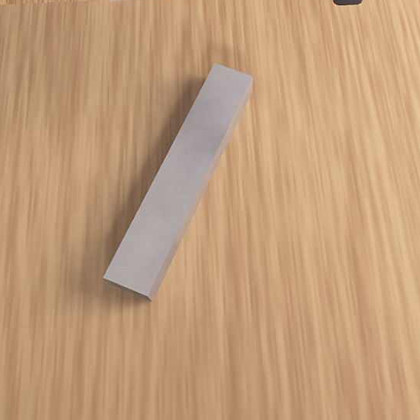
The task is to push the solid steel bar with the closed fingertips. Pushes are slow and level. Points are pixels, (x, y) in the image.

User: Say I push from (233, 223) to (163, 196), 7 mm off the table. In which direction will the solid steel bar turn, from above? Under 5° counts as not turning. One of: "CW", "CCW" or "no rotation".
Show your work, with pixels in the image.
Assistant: In the image, it goes mostly left.
The center of mass is at (185, 174).
The push's line passes below the center of mass.
Pushing left, below the center of mass, turns it clockwise.
Answer: CW
